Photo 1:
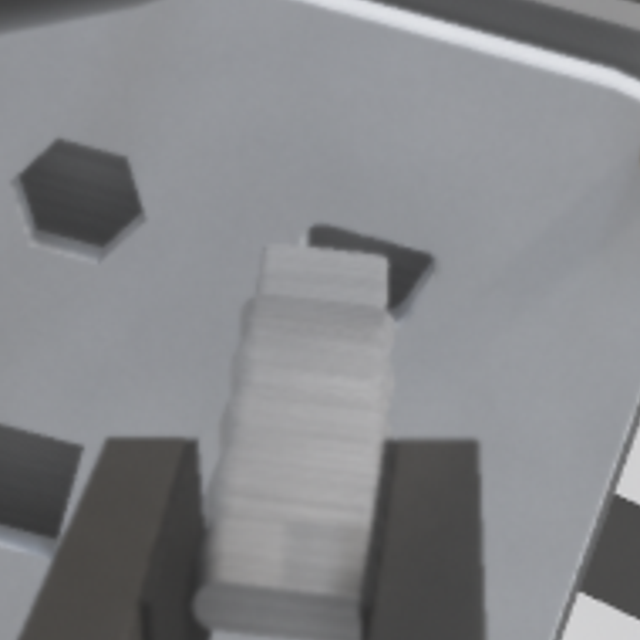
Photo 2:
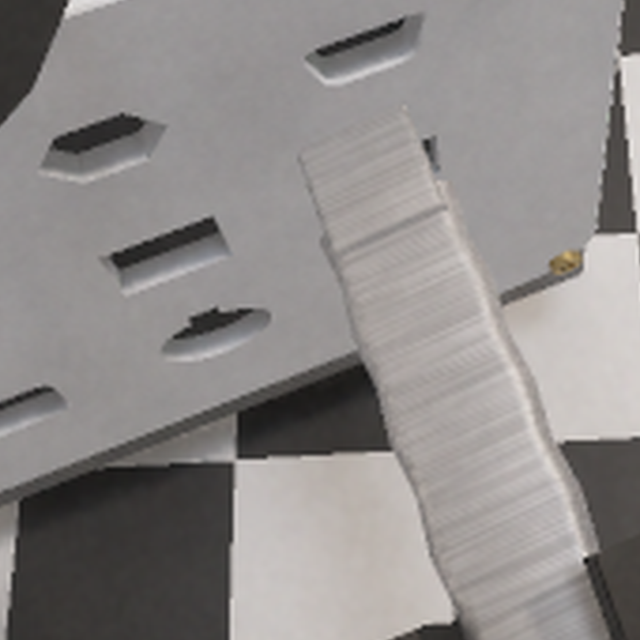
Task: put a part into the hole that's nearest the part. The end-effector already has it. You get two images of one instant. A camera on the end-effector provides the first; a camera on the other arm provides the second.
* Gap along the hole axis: 10.7 mm
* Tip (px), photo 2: (358, 140)

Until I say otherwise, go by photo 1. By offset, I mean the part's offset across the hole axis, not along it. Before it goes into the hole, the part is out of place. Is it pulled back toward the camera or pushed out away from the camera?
Pulled back

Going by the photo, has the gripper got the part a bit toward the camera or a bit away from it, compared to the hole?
A bit toward the camera, 4.8 mm.
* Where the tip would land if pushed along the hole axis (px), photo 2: (323, 50)
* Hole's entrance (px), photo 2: (369, 52)
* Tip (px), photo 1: (322, 283)

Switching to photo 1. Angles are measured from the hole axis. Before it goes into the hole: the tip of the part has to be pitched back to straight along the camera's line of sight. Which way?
Toward the lens

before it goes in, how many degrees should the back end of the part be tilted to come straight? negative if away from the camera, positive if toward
-3°

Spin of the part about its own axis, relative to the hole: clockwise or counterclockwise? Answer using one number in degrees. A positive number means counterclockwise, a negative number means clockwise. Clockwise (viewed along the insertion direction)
9

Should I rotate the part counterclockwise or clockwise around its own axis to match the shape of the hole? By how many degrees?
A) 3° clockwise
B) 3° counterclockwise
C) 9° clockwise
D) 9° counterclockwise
C

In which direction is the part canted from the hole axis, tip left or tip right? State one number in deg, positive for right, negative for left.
0
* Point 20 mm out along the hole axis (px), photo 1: (352, 386)
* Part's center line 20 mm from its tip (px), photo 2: (429, 323)
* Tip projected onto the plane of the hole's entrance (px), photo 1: (328, 230)
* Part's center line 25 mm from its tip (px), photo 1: (308, 413)

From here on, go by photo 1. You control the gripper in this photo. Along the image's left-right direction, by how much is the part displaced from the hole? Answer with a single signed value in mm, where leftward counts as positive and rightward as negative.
+3.7 mm
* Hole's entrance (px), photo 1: (362, 279)
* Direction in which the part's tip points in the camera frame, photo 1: [0.02, -0.25, 0.97]
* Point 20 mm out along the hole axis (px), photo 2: (437, 222)

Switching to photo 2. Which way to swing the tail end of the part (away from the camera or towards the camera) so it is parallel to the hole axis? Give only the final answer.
Away
